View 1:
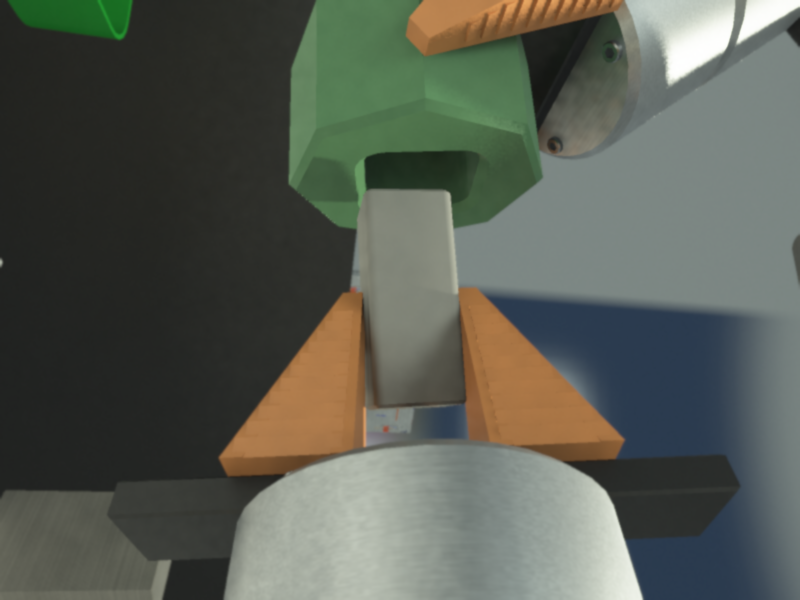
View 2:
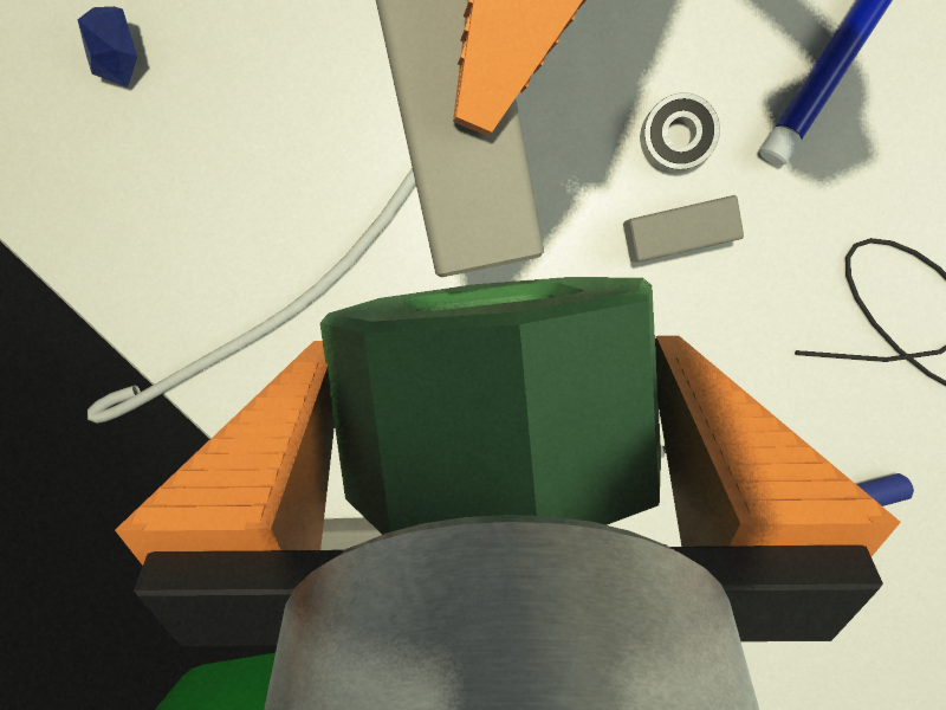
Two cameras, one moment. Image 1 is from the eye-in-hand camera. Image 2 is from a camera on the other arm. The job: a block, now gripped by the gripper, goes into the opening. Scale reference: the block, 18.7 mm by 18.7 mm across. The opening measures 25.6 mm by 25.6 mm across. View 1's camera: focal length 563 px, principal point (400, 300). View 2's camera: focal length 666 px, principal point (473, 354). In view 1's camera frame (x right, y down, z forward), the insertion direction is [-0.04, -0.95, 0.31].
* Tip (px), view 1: (401, 204)
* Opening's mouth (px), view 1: (420, 186)
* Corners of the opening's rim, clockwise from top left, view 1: (362, 157), (483, 154), (467, 210), (366, 213)
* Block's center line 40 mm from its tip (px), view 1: (412, 382)
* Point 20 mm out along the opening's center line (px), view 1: (425, 267)
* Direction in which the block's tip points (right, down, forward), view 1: [-0.06, -0.98, 0.21]
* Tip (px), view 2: (490, 263)
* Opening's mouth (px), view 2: (488, 295)
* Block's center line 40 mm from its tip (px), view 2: (442, 27)
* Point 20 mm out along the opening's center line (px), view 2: (476, 177)
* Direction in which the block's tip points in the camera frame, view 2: [0.20, 0.96, 0.21]
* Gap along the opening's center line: 5.3 mm
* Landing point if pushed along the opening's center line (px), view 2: (493, 292)
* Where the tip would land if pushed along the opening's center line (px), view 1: (400, 184)

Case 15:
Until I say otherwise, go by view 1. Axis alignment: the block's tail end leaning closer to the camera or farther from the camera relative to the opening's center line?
Farther

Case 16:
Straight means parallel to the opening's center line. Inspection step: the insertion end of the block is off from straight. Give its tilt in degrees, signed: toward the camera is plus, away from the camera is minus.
6.1°

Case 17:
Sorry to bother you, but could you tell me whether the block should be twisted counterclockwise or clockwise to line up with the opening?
Counterclockwise

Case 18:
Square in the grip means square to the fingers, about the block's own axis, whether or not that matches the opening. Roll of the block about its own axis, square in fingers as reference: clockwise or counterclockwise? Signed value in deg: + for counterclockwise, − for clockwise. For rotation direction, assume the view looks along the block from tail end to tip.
-9.9

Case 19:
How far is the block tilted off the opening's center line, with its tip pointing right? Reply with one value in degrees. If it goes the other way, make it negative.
-0.7

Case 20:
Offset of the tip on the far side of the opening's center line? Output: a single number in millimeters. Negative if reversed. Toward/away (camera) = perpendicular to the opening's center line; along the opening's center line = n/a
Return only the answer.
-1.8

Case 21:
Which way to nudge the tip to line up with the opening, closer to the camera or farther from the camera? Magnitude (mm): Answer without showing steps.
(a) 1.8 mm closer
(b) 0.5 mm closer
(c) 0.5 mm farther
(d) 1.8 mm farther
d

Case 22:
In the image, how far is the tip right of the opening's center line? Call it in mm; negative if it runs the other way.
-4.5

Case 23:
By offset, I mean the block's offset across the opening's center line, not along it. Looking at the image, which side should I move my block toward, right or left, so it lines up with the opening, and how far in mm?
Right, 4.5 mm

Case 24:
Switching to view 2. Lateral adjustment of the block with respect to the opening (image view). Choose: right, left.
Left

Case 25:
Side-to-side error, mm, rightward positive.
0.9 mm
